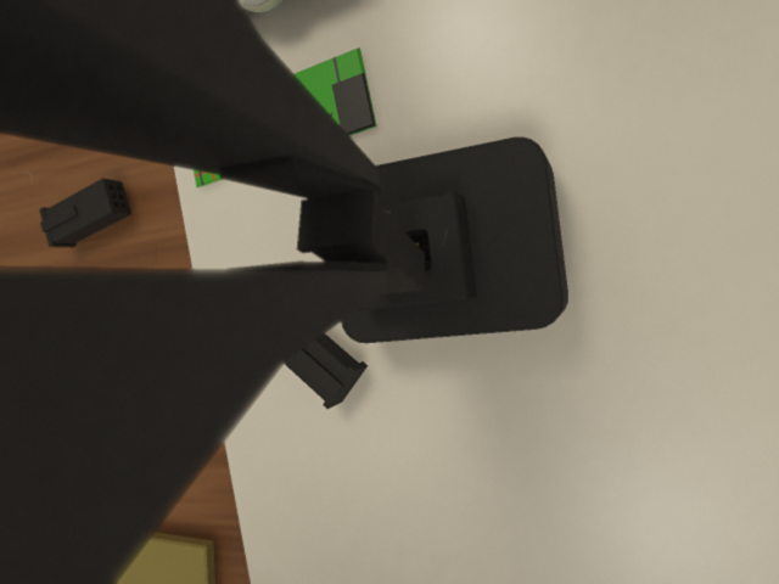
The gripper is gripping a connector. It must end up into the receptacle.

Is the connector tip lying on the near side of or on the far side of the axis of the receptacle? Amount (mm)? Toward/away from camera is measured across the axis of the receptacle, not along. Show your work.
Leading end at (397, 273), receptacle at (402, 253)
Gap along the axis ≈ 4.0 mm
Pushed straight in, it lands at (404, 273)
Its miss has a component of 2.4 px to the near side
Scale that way ≈ 4.35 px/mm
Offset = 2.4 / 4.35 = 0.6 mm
Final answer: 0.6 mm to the near side

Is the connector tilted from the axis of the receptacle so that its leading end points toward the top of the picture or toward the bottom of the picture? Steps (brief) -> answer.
Leading end at (397, 273)
20 mm back along its center line: (358, 240)
If it were straight, that would be at (358, 274)
The difference has a component of 34.7 px toward the top of the picture
At about 5.64 px/mm, that's 34.7 / 5.64 = 6.2 mm
Its rear end leans asin(6.2 / 20) = 18° that way, so its leading end points toward the bottom of the picture
Final answer: down

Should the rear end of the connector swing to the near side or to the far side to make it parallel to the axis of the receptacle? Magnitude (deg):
2 degrees to the near side

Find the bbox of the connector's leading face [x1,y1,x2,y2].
[370, 251, 425, 295]

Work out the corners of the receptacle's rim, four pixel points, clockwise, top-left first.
(373, 236), (427, 228), (432, 270), (377, 277)

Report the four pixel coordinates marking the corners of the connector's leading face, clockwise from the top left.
(372, 257), (425, 251), (424, 291), (370, 295)

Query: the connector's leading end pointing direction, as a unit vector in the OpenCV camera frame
[0.36, 0.29, 0.88]

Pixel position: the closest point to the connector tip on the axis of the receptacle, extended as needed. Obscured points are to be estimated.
(395, 252)
